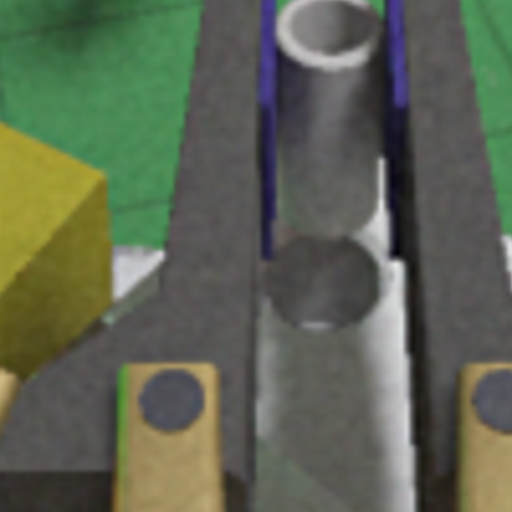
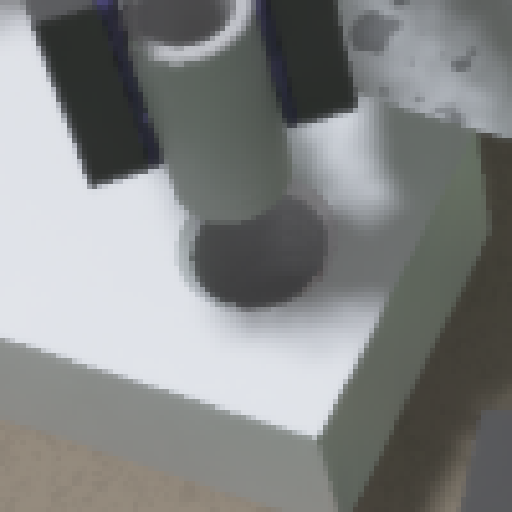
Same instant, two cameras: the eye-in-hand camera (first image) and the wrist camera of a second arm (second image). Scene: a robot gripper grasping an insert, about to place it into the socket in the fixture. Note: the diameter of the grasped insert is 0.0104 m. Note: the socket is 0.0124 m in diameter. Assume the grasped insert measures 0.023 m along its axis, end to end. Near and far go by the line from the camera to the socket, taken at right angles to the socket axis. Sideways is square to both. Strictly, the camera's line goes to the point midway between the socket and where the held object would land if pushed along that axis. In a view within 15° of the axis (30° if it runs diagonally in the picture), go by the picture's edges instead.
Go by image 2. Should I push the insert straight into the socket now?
Yes. It's lined up and straight, so slide it straight in.
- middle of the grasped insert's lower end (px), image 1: (328, 196)
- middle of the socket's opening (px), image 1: (323, 272)
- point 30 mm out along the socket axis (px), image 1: (325, 57)
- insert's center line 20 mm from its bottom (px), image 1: (330, 48)
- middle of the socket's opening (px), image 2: (257, 242)
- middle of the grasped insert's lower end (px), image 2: (232, 173)
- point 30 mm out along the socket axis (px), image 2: (200, 37)
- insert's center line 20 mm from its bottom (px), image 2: (192, 30)
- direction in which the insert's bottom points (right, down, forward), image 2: [-0.01, 0.65, 0.76]
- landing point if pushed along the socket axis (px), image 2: (252, 244)
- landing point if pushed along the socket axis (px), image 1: (327, 272)
